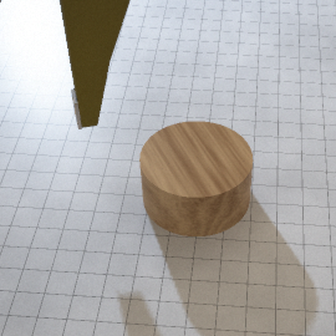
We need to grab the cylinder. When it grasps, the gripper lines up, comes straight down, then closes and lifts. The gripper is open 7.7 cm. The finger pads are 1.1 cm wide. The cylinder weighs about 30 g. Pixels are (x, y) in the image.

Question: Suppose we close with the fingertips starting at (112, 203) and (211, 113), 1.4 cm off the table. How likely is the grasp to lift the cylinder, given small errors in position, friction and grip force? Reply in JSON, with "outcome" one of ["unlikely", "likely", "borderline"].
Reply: {"outcome": "borderline"}
